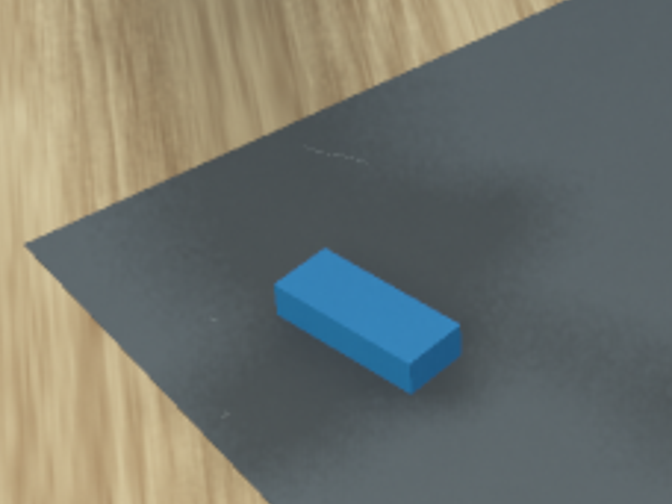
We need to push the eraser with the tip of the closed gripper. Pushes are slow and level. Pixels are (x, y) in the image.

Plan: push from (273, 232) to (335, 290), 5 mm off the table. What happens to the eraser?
It slides along with almost no turn.
